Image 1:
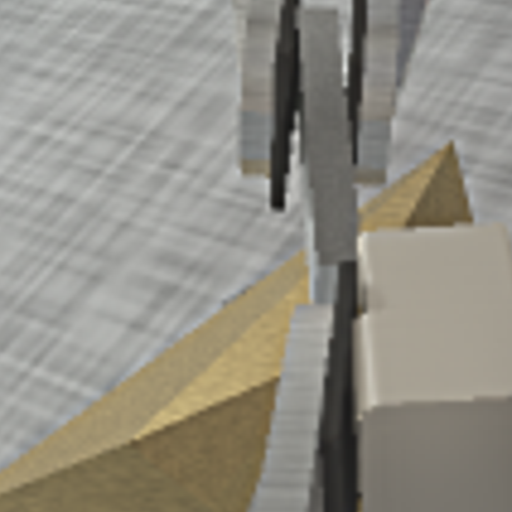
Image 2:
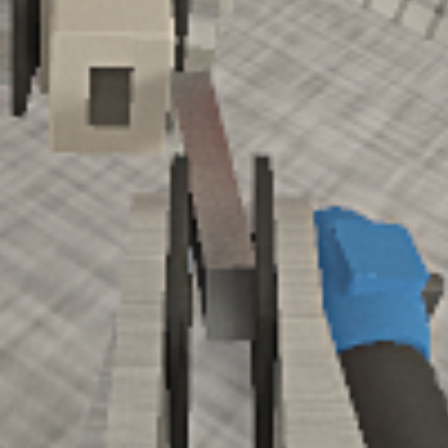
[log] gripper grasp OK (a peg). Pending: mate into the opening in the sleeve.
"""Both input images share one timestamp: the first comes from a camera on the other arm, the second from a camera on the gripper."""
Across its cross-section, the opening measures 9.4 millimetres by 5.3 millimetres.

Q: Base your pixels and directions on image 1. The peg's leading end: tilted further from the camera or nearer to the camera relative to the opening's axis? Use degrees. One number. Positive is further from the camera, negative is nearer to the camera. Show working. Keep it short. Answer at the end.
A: Leading end at (337, 292)
30 mm back along its center line: (320, 96)
If it were straight, that would be at (325, 130)
The difference has a component of 35.8 px nearer to the camera
At about 6.99 px/mm, that's 35.8 / 6.99 = 5.1 mm
Its rear end leans asin(5.1 / 30) = 10° that way, so its leading end points further from the camera
Answer: 10
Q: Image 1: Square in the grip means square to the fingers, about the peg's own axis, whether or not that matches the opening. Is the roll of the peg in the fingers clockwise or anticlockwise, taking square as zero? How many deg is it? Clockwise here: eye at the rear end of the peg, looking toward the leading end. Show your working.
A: Across its leading end, its midline runs from (313, 292) to (360, 292)
Square in the fingers, that would run from (313, 293) to (360, 292)
So it's rolled about 1° anticlockwise
Answer: Anticlockwise, 1°
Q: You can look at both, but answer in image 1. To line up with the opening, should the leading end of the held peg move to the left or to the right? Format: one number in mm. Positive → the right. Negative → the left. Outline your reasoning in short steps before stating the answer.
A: Leading end at (337, 292), opening at (433, 296)
Gap along the axis ≈ 1.3 mm
Pushed straight in, it lands at (337, 300)
Its miss has a component of 95.0 px to the left
Scale that way ≈ 9.56 px/mm
Offset = 95.0 / 9.56 = 9.9 mm
Answer: 9.9
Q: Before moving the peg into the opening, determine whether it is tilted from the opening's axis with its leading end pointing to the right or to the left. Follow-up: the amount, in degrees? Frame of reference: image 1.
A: 0°
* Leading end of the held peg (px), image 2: (190, 103)
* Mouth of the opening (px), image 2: (110, 97)
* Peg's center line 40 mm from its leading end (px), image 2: (230, 299)
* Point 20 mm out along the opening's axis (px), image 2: (113, 206)
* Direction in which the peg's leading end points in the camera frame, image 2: [-0.06, -0.53, 0.85]
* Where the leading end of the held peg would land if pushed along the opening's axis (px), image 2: (189, 97)
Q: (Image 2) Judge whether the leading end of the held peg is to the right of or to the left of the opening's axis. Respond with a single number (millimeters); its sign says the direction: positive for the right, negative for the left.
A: 9.9
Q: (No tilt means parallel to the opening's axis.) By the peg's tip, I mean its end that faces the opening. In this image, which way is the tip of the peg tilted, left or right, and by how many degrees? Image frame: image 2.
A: Left, 2 degrees
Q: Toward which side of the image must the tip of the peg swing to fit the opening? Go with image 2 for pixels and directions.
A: Right
